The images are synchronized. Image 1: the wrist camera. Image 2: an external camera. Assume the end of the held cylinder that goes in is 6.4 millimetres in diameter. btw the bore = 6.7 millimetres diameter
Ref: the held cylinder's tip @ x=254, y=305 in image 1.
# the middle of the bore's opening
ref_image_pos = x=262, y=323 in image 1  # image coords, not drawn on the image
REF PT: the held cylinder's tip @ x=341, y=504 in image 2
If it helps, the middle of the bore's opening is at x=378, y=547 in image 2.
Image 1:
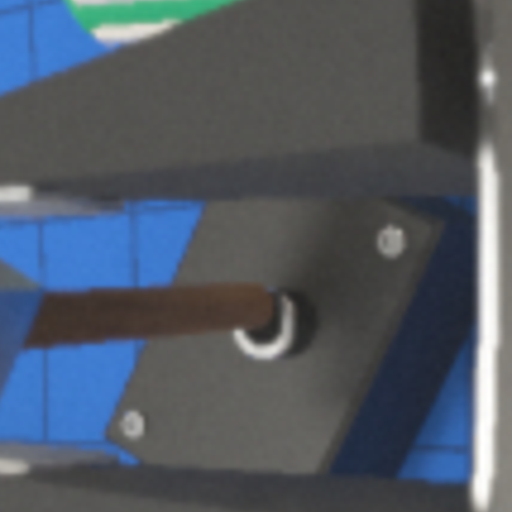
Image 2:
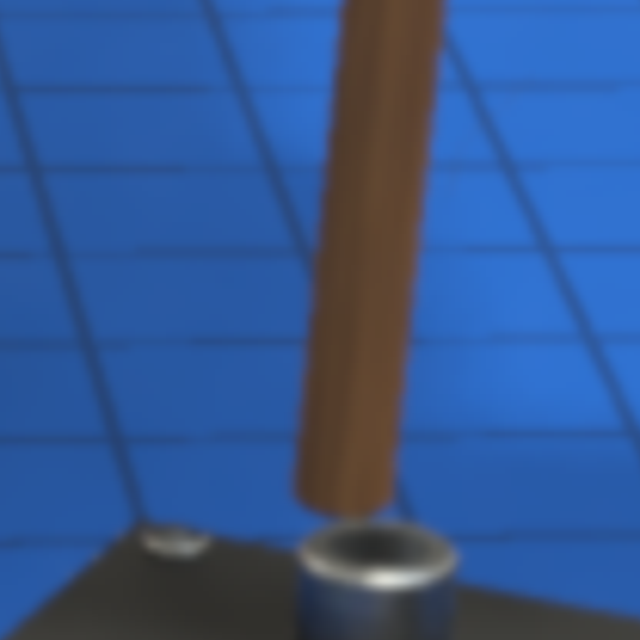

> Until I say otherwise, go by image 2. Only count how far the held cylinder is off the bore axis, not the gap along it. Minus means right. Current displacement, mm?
2.5 mm
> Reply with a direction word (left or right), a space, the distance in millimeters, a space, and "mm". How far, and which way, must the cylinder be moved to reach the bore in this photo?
right 2.5 mm
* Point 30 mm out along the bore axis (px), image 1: x=149, y=324
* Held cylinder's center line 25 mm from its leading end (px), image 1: x=158, y=311
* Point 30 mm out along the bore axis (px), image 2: x=406, y=93
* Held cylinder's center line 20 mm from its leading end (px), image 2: x=372, y=205
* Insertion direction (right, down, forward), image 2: [-0.02, 0.87, 0.49]
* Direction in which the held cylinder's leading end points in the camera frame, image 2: [-0.06, 0.86, 0.50]
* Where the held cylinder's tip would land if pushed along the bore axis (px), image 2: x=338, y=545
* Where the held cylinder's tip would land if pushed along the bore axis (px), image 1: x=264, y=305
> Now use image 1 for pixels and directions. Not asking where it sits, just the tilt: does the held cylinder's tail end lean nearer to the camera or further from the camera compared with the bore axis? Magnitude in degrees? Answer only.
1° further
